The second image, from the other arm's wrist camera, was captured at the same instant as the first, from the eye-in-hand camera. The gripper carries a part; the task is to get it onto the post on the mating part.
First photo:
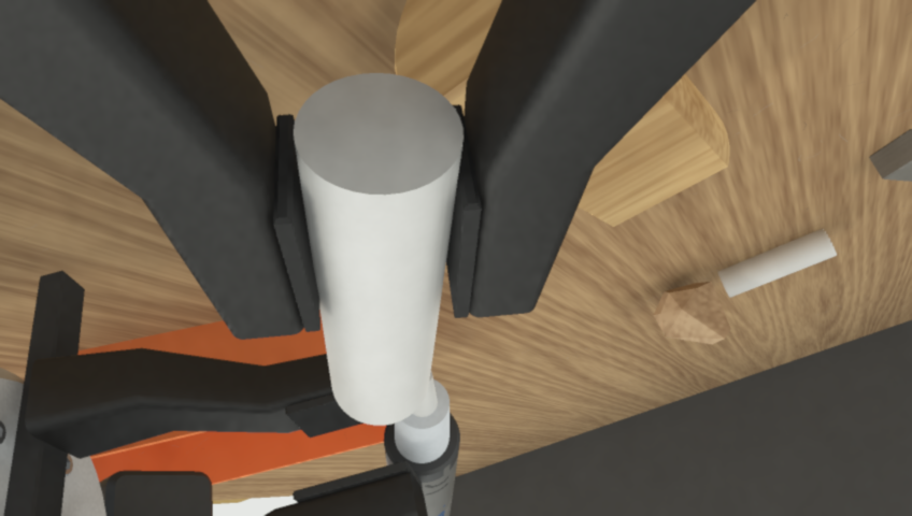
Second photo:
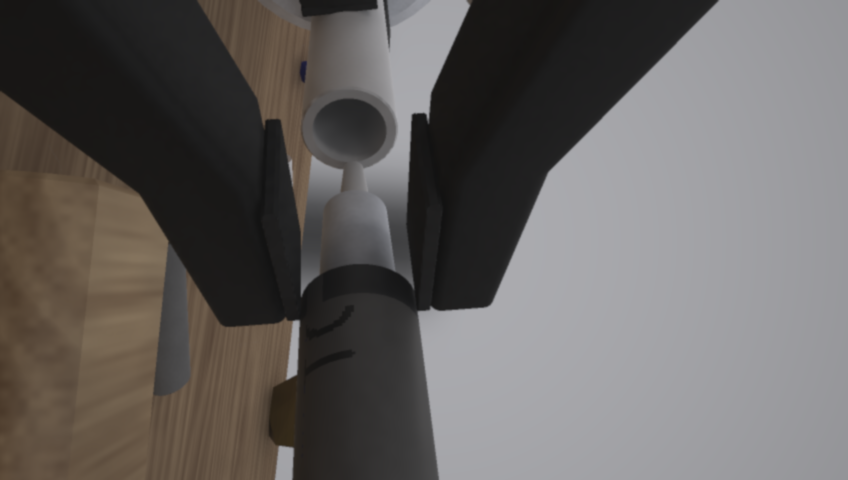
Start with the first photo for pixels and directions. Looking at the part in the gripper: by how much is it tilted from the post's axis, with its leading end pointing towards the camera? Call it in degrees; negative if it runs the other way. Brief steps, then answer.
Leading end at (380, 379)
50 mm back along its center line: (379, 147)
If it were straight, that would be at (353, 144)
The difference has a component of 3.3 px nearer to the camera
At about 8.2 px/mm, that's 3.3 / 8.2 = 0.4 mm
Its rear end leans asin(0.4 / 50) = 0° that way
Final answer: 0
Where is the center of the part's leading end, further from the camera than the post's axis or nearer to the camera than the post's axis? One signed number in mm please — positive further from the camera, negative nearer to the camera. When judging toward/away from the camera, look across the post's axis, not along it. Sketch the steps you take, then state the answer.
The first photo: leading end at (380, 379), post at (422, 375)
The second photo: leading end at (349, 131), post at (353, 168)
Let g be the gap along the axis, d the offset away from the first photo's camera, and s the offset to the right in the first photo
s ≈ -6.3 mm
In the first photo it looks -0.6 mm out along the axis: 0.42 g + 0.91 d + 0.07 s = -0.6
In the second photo it looks 5.5 mm out along the axis: 0.61 g - 0.11 d - 0.79 s = 5.5
Solving: g = 0.8 mm, d = -0.5 mm
Final answer: -0.5
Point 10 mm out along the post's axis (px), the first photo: (422, 345)
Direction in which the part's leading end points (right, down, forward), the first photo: [-0.09, 0.56, 0.82]
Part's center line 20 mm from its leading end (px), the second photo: (349, 70)
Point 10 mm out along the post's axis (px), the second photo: (351, 132)
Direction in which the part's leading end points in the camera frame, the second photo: [0.09, 0.66, -0.74]
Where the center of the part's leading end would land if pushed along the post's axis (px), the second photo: (349, 134)
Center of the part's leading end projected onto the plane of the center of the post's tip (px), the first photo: (381, 381)
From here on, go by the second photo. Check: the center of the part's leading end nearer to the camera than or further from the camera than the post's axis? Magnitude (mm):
6.3 mm nearer
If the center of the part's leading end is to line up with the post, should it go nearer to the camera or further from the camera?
Further
